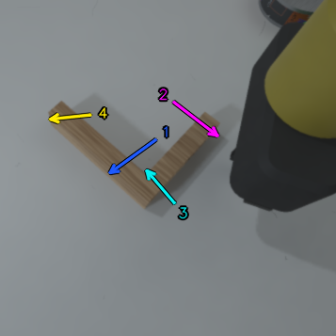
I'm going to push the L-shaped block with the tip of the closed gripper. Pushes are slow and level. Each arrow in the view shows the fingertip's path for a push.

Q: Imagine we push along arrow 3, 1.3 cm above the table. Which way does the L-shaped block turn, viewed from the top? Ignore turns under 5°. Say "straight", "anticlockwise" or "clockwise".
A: straight
